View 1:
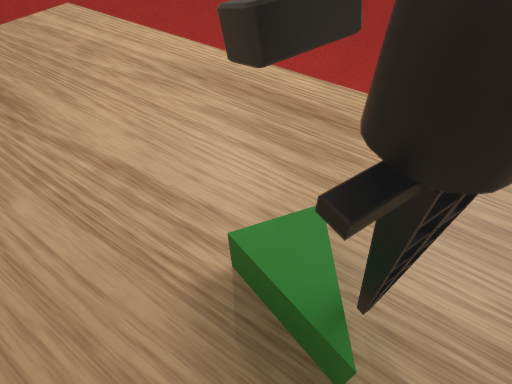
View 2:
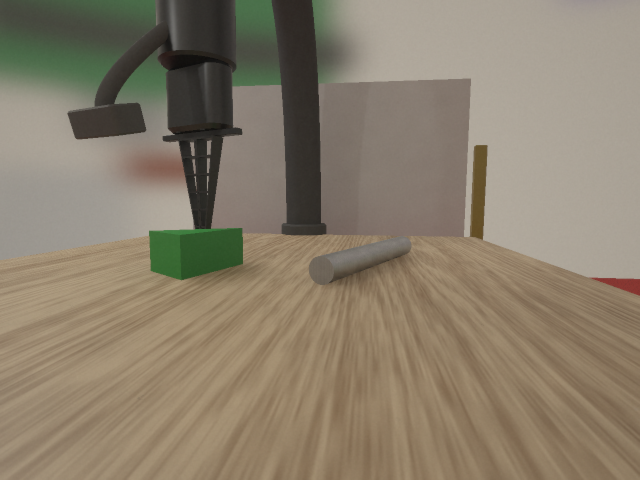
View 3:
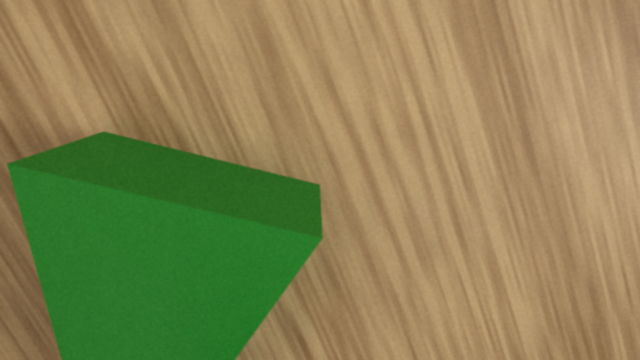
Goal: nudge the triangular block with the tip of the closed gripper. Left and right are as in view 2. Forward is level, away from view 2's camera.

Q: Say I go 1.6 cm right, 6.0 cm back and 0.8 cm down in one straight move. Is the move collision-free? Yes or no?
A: No
